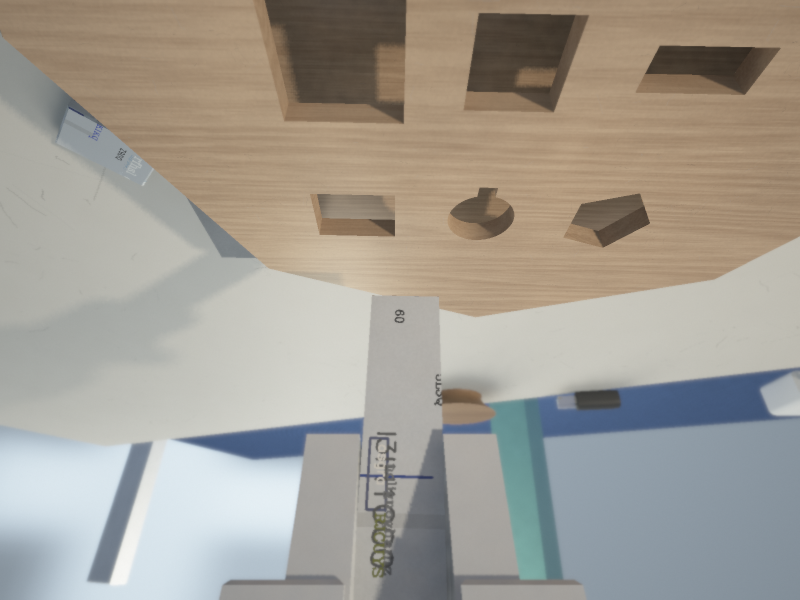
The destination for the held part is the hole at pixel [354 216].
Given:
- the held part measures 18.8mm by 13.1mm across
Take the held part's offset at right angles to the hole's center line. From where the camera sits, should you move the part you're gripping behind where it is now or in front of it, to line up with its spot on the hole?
In front

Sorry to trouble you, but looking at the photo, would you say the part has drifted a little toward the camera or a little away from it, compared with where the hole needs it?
away

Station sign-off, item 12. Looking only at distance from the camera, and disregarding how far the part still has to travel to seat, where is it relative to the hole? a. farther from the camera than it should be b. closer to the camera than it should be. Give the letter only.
a

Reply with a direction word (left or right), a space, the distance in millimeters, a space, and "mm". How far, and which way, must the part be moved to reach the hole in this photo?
left 16 mm

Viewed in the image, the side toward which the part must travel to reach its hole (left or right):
Left

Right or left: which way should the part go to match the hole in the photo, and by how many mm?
Left, 16 mm
